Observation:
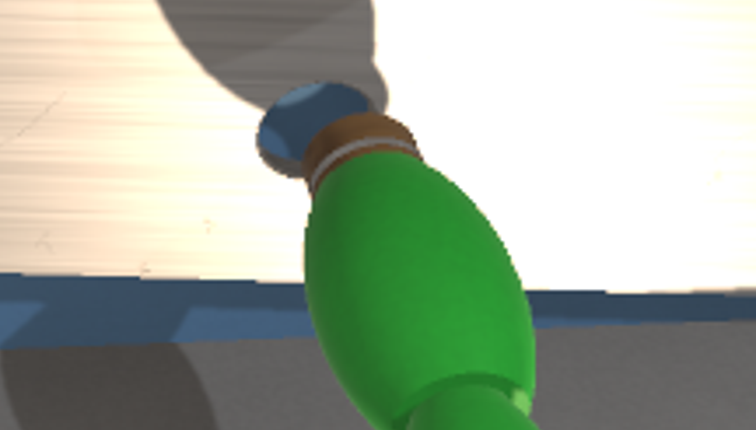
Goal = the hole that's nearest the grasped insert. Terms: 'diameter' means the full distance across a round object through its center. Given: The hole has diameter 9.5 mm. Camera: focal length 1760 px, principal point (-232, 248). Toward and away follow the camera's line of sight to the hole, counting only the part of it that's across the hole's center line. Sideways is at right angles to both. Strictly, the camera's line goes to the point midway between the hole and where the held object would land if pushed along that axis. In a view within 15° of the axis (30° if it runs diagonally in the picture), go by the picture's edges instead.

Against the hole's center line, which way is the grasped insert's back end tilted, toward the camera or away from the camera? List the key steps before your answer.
If it were straight, the grasped insert would be seen about 39° from end-on
It's seen about 42° from end-on
Its back end leans 42 - 39 = 3° away from the camera, so its tip points toward the camera
=> Away

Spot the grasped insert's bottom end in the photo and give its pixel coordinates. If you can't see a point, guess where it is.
(357, 155)

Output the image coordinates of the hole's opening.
(317, 132)

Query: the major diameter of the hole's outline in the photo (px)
118

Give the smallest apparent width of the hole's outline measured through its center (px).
88

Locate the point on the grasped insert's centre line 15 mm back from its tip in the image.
(405, 278)

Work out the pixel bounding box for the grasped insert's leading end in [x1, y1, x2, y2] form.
[303, 112, 411, 195]

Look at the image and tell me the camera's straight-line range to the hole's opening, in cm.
15.4 cm

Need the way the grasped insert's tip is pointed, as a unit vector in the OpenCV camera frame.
[0.01, -0.66, 0.75]

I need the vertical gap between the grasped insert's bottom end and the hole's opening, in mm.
3.3

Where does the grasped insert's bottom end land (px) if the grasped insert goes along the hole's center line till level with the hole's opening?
(347, 131)

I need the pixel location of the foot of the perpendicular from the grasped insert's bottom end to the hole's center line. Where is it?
(326, 155)

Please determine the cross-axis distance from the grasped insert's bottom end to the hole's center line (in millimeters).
2.5
